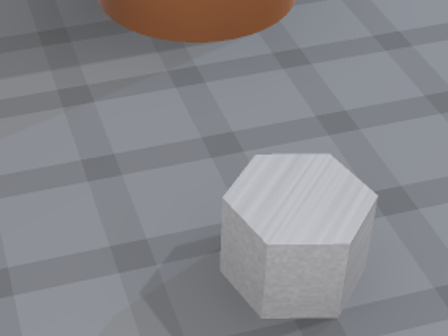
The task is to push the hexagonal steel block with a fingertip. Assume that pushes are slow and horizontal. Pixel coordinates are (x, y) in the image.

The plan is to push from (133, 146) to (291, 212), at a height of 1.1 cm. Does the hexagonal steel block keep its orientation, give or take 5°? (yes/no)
no
